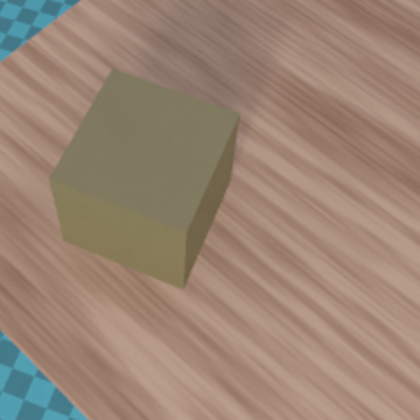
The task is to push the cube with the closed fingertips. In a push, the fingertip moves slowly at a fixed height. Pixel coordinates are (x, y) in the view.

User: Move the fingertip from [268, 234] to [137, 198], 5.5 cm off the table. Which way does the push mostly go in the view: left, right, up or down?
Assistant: left

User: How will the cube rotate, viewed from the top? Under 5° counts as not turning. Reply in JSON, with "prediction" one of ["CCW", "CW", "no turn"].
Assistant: {"prediction": "CW"}
